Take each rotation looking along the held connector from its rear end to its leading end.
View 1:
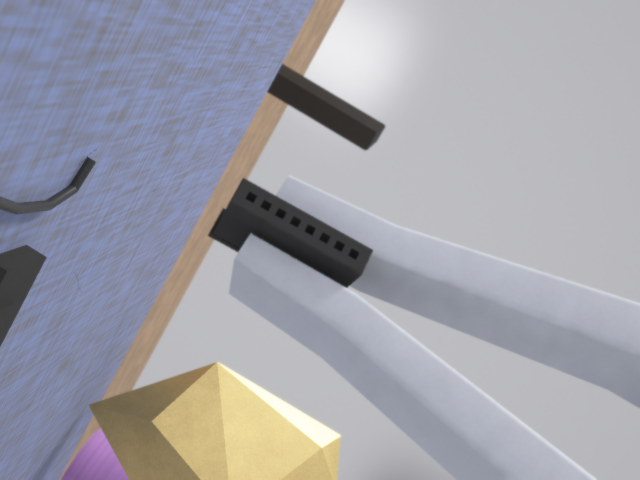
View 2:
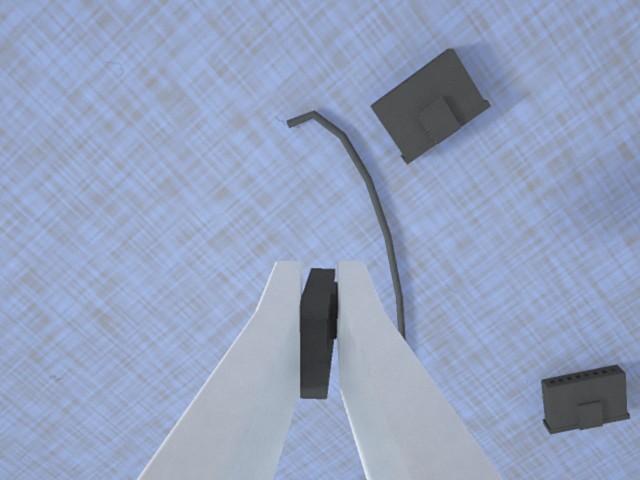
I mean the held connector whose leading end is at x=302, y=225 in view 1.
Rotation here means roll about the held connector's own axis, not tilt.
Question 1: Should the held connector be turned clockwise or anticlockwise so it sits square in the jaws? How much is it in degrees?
Anticlockwise, 4°

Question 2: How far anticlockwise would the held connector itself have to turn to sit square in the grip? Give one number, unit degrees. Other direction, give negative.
4
